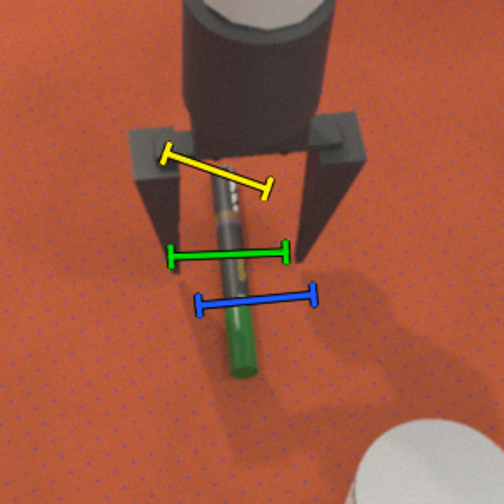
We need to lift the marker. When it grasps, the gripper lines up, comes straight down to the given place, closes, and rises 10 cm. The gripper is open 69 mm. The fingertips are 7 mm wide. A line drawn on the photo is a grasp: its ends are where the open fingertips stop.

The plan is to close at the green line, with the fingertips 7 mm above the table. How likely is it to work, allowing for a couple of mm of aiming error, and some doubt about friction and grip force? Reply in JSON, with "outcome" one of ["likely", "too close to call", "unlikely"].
{"outcome": "likely"}
